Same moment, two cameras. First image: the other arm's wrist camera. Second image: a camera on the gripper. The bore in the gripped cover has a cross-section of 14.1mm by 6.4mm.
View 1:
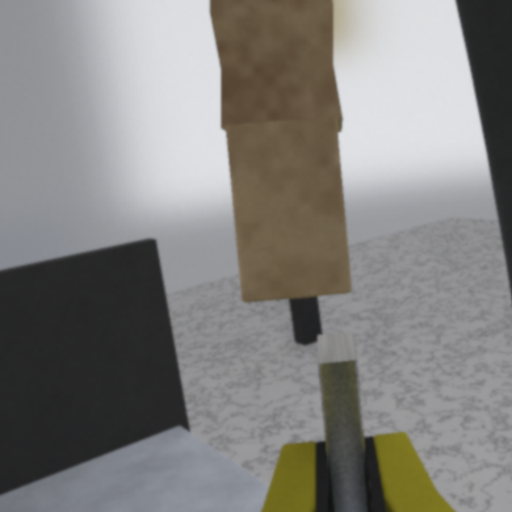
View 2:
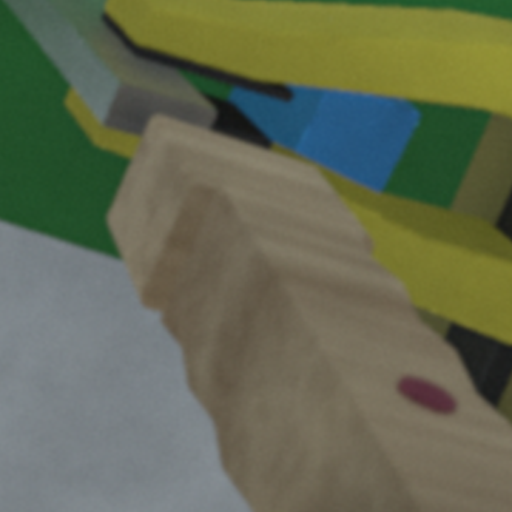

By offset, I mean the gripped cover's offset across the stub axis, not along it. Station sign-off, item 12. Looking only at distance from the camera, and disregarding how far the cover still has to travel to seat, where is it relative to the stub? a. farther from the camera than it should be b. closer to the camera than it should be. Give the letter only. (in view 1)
b
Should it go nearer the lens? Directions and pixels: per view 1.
No
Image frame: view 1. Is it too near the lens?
Yes
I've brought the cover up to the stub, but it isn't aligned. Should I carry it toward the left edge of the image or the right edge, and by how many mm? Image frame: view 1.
The right edge, 5 mm
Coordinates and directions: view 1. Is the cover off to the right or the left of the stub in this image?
The left
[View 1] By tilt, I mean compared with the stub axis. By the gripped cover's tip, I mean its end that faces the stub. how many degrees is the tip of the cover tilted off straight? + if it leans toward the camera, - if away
+8°
